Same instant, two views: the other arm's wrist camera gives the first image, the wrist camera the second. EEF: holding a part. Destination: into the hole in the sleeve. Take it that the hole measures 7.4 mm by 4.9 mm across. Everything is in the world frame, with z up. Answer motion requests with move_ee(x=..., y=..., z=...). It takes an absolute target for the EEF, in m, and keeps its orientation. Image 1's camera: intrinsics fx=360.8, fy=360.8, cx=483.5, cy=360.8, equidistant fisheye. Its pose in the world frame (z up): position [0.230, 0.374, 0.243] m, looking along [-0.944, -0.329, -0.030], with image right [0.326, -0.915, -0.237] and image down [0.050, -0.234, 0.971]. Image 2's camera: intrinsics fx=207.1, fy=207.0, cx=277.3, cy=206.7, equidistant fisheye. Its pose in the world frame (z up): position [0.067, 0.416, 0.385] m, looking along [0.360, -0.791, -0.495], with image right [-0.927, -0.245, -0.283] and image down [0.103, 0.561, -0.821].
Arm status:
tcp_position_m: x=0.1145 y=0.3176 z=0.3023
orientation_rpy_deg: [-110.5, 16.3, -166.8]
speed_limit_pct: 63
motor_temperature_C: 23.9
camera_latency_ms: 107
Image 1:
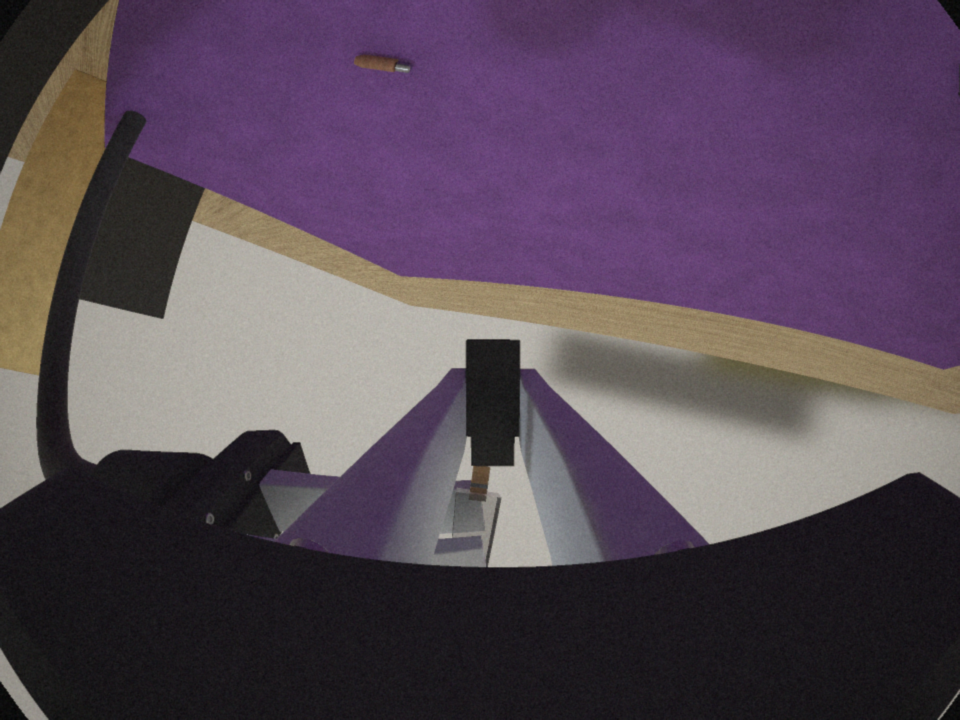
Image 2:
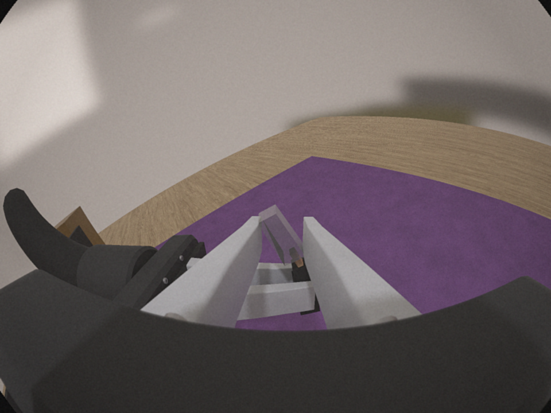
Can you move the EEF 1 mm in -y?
move_ee(x=0.1145, y=0.3166, z=0.3023)
